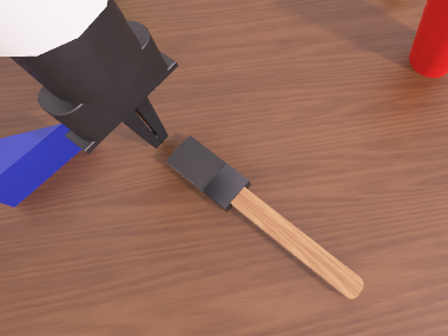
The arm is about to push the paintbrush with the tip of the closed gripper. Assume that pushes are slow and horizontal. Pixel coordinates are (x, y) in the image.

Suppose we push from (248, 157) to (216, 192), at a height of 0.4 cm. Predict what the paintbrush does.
It slides, and turns counterclockwise by about 15° (seen from above).
